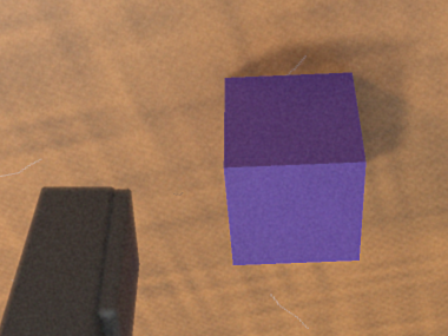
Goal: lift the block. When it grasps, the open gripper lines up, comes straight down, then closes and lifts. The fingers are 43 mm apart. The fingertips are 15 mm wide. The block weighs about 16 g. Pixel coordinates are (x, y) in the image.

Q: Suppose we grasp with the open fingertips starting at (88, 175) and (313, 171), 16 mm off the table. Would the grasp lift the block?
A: No.
